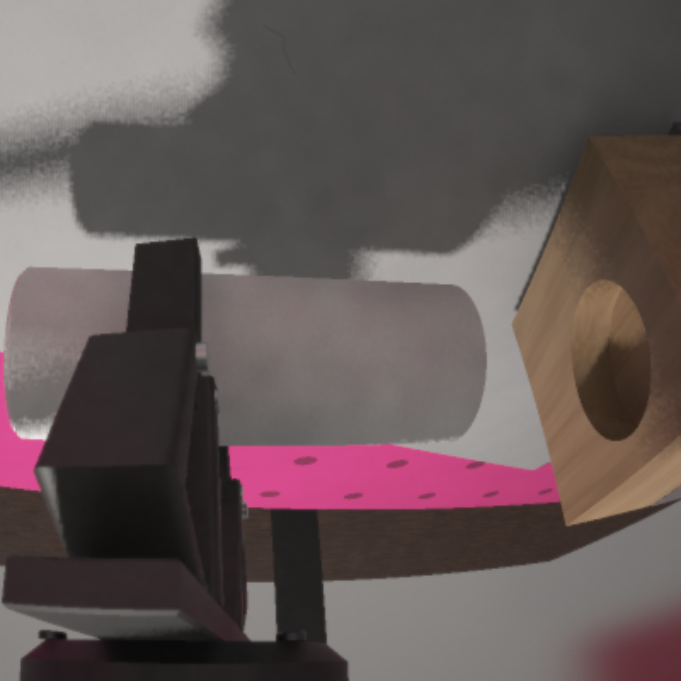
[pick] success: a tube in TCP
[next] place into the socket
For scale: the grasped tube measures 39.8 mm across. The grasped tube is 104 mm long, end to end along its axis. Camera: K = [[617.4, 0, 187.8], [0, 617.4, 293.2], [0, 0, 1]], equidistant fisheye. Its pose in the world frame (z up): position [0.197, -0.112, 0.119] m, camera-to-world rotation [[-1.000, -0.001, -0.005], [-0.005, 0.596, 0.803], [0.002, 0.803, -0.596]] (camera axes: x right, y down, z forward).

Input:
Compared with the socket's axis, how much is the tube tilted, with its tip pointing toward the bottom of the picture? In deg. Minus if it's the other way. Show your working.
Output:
Tip at (446,363)
50 mm back along its center line: (254,360)
If it were straight, that would be at (252,383)
The difference has a component of 20.6 px toward the top of the picture
At about 4.13 px/mm, that's 20.6 / 4.13 = 5.0 mm
Its tail end leans asin(5.0 / 50) = 6° that way, so its tip points toward the bottom of the picture
Final answer: 6
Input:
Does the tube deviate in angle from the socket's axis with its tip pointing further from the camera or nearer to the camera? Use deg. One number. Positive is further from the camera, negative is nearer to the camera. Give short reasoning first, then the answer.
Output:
If it were straight, the tube would be seen about 74° from end-on
It's seen about 62° from end-on
Its tail end leans 74 - 62 = 12° nearer to the camera, so its tip points further from the camera
Final answer: 12
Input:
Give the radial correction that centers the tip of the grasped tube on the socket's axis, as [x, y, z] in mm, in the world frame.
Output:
[-0.1, 0.5, 5.5]
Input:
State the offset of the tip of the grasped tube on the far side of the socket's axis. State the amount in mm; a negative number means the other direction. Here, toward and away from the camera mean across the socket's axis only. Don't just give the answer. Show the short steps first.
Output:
Tip at (446,363), socket at (607,360)
Gap along the axis ≈ 46.5 mm
Pushed straight in, it lands at (601,342)
Its miss has a component of 3.6 px further from the camera
Scale that way ≈ 1.78 px/mm
Offset = 3.6 / 1.78 = 2.0 mm
Final answer: 2.0
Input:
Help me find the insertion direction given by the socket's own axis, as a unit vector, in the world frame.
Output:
[-0.99, -0.16, 0.00]
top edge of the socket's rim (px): (596,281)
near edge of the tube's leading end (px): (486,358)
